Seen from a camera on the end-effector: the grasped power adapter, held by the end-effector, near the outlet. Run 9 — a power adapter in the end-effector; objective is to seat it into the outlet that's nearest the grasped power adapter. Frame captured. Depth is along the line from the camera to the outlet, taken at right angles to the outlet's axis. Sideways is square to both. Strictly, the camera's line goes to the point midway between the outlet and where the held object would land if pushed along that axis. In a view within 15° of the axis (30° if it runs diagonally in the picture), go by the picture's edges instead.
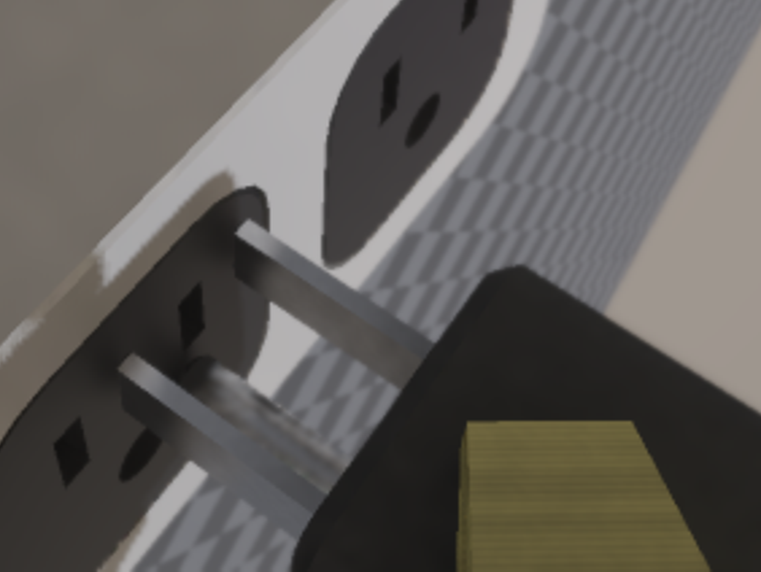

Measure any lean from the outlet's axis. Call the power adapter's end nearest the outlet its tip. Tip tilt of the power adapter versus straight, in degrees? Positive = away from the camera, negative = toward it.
-2°
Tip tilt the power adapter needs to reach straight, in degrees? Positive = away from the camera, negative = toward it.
+2°
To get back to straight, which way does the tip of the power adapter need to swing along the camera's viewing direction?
Away from the camera
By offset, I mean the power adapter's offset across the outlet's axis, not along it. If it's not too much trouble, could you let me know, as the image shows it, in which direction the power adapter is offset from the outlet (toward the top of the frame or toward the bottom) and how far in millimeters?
Toward the top of the frame, 5.9 mm
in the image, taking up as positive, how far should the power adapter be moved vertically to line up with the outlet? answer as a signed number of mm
-5.9 mm
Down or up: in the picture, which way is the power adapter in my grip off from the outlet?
up
